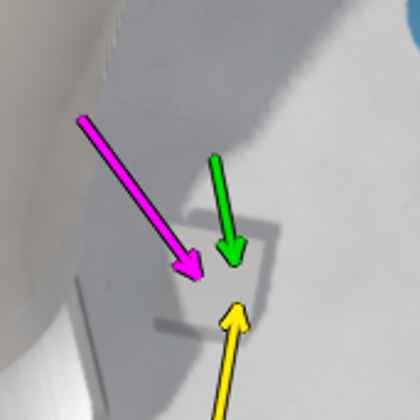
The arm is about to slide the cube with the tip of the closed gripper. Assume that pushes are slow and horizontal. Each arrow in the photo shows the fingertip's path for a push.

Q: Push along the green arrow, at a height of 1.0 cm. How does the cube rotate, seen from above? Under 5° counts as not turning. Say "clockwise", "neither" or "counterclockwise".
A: clockwise
